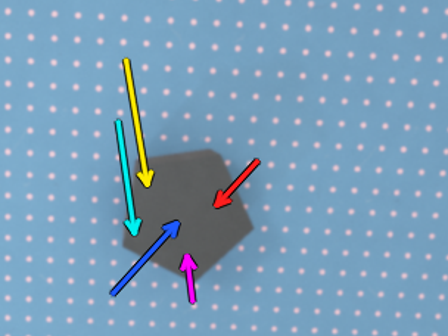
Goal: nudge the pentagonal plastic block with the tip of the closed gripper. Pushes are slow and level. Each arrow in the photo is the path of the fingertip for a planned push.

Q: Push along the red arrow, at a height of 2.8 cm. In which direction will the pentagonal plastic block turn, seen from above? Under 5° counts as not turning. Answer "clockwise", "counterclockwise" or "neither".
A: clockwise
